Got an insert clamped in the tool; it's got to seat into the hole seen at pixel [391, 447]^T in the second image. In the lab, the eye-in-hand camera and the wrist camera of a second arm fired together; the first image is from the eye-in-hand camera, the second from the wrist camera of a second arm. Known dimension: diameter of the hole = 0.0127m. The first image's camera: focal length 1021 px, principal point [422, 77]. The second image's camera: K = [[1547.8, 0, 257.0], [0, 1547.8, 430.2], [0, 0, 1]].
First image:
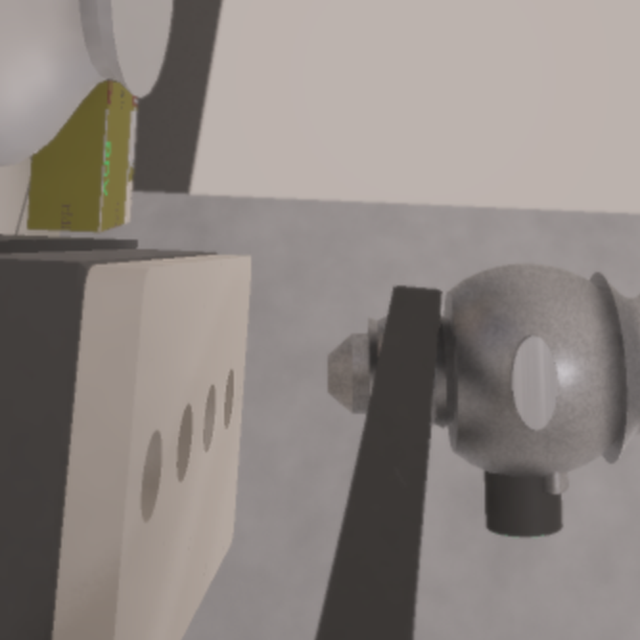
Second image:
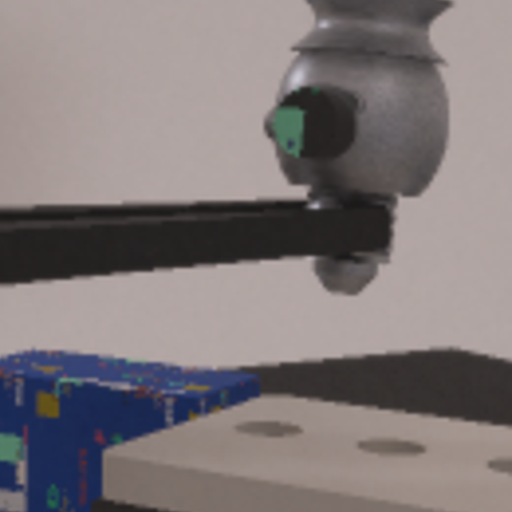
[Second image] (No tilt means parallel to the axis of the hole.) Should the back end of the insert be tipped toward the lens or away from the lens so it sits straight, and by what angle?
Toward the lens, 3°

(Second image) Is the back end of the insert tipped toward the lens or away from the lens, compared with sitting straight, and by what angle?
Away from the lens, 3°

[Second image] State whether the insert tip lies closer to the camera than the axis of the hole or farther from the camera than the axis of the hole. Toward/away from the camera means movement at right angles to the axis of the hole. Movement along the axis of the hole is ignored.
Farther

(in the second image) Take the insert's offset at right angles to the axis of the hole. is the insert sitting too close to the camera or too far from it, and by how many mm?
too far from the camera, 20 mm

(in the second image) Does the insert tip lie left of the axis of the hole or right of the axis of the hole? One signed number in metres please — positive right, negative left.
-0.010

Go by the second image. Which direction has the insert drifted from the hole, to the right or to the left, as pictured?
It has drifted to the left.

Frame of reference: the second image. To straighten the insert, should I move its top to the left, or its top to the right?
Top to the left

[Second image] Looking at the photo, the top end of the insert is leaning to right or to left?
right
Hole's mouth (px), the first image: [184, 442]
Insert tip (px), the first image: [328, 374]
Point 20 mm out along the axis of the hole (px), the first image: [303, 447]
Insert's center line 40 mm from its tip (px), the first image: [582, 366]
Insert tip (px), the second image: [342, 292]
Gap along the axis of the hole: 0.024 m
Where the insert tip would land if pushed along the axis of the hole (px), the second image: [335, 420]
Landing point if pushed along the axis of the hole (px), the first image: [170, 367]

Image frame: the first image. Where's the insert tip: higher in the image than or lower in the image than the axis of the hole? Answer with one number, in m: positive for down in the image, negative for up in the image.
-0.011
